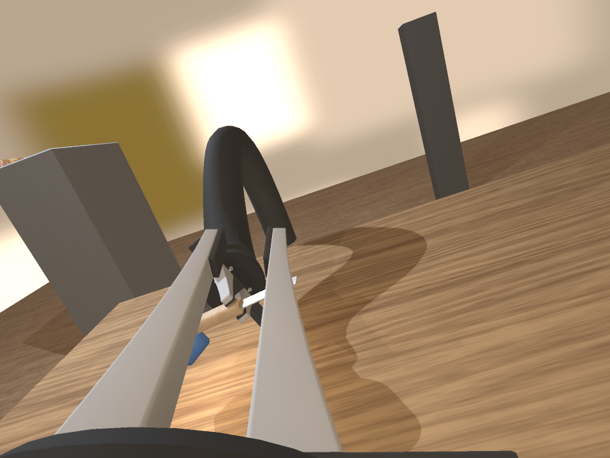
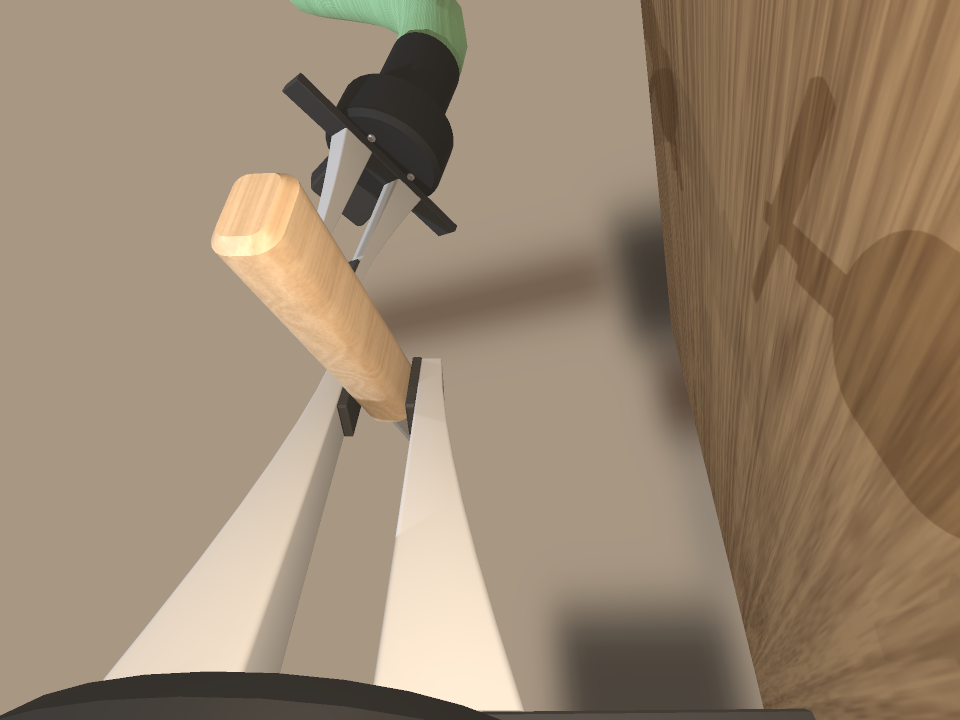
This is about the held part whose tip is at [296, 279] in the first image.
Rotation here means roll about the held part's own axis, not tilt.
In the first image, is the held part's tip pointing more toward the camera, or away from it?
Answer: toward
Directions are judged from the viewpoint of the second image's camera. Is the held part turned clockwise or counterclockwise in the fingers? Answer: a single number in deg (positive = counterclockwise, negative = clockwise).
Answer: -7
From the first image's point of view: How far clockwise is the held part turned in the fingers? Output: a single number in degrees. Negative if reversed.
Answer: -7
